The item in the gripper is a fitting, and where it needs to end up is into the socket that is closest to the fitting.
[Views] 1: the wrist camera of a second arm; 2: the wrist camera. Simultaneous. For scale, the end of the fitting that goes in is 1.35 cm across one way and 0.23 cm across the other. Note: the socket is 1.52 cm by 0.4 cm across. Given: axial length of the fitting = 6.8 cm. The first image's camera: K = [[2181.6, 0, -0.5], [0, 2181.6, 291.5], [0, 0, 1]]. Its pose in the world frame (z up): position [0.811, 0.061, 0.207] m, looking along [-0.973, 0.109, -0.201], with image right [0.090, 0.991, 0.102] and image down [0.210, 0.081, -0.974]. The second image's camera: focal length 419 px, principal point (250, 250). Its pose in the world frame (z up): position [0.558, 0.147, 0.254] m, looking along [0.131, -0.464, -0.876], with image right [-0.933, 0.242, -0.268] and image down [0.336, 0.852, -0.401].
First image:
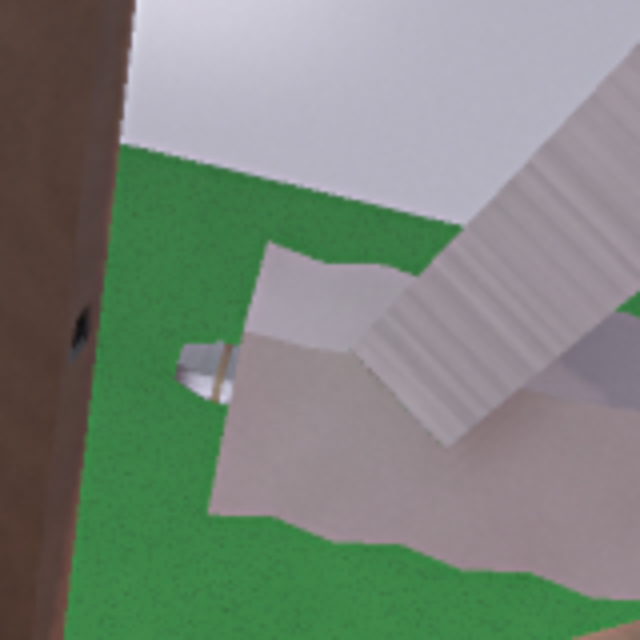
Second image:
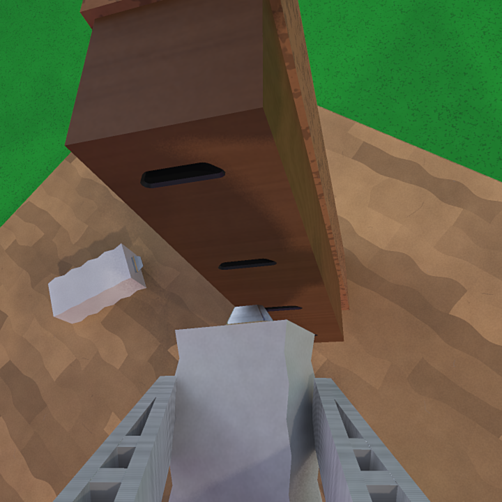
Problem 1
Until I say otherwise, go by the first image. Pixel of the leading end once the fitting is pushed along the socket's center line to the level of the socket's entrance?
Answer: (79, 346)
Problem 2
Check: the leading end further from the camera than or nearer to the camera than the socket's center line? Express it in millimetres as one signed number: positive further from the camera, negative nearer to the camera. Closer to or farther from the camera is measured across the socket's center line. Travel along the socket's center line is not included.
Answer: 0
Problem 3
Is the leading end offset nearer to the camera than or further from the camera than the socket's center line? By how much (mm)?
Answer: 0 mm
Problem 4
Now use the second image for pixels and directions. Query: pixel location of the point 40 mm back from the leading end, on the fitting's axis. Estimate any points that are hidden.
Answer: (247, 479)
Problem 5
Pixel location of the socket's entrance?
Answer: (245, 264)
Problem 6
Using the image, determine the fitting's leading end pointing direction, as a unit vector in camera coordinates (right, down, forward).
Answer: [0.00, -0.94, 0.35]
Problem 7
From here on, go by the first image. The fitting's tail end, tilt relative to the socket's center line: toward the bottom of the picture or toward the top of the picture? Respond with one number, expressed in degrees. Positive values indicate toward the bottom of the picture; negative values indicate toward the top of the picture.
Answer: 3.8
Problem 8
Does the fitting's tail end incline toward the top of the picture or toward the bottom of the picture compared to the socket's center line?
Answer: down
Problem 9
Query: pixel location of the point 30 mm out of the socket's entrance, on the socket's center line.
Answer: (350, 369)
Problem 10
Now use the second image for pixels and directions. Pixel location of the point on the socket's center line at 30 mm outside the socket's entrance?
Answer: (244, 379)
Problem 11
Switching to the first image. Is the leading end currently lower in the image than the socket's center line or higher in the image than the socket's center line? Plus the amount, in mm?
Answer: lower, 2 mm
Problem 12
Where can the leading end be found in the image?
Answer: (179, 360)
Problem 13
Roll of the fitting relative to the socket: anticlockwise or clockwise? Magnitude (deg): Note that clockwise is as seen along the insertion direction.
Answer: anticlockwise, 9.1 degrees
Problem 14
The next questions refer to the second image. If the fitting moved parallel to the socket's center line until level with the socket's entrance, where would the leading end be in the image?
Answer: (247, 266)
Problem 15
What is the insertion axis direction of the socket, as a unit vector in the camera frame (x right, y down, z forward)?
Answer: [0.01, -0.91, 0.41]
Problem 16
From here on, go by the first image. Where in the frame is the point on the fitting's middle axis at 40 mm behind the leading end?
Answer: (541, 435)
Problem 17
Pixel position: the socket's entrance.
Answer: (81, 332)
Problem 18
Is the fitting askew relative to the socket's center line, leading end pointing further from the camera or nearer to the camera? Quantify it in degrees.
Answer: nearer, 0.6 degrees
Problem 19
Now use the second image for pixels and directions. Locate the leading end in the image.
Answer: (247, 306)
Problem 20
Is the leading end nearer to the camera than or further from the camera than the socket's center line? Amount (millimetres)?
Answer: further, 2 mm
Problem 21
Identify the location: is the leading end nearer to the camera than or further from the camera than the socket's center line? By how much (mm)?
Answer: further, 2 mm
